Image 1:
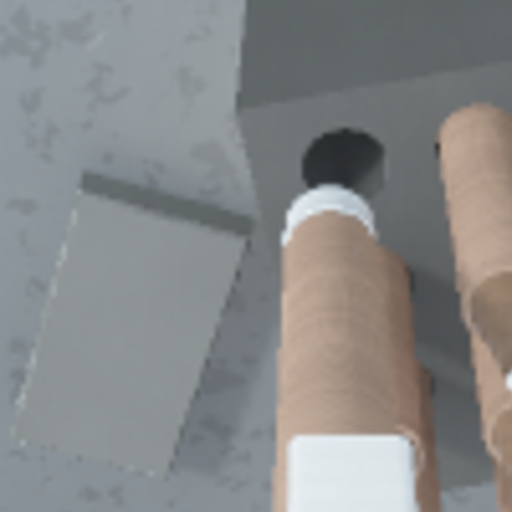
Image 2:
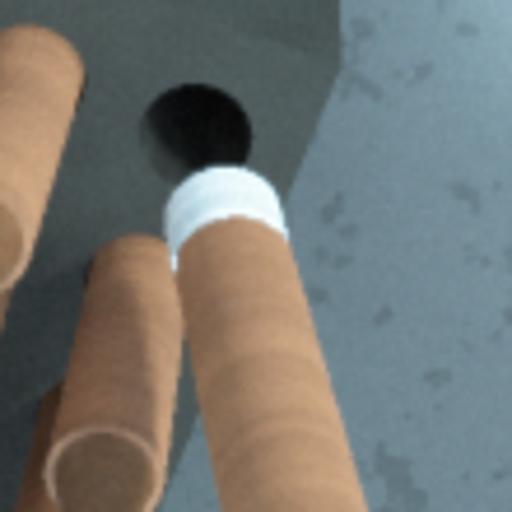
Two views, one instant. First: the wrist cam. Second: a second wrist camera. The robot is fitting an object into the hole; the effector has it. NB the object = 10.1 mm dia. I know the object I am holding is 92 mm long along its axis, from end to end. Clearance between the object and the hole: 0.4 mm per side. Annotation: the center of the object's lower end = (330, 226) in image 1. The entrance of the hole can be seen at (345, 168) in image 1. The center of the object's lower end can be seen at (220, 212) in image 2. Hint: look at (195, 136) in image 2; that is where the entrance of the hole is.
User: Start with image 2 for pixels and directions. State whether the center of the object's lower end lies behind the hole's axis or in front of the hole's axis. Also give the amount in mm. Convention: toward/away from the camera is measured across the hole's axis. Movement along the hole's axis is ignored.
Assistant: In front, 1 mm
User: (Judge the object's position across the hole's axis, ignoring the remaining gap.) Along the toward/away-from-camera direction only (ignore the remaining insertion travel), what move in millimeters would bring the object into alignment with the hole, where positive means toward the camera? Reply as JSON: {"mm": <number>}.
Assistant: {"mm": -1}
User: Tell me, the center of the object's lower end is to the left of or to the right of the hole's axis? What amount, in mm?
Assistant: Right, 3 mm
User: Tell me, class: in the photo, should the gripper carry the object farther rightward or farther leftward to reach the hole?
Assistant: It should carry it farther leftward.
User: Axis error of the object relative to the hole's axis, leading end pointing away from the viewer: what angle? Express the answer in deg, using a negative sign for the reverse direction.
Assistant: -5
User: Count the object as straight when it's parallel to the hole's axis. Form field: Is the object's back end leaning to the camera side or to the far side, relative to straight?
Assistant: The back end leans 5° to the far side.
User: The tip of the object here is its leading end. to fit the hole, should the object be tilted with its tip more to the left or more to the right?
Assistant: right
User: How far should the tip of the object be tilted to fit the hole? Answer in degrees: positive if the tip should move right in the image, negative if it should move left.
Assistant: +10°
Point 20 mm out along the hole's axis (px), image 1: (348, 250)
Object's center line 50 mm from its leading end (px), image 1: (336, 414)
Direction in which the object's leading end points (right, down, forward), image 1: [0.02, -0.34, 0.94]
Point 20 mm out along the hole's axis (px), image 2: (182, 221)
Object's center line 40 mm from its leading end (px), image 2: (287, 488)
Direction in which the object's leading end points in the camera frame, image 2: [-0.14, -0.59, 0.79]
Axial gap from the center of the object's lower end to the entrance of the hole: 19 mm
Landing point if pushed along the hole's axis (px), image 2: (229, 132)
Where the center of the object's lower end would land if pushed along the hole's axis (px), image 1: (328, 150)
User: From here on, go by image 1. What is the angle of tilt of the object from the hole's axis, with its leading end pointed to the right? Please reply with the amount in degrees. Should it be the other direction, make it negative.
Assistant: 0
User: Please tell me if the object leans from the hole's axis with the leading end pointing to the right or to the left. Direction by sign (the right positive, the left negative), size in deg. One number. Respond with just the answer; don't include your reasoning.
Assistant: 0
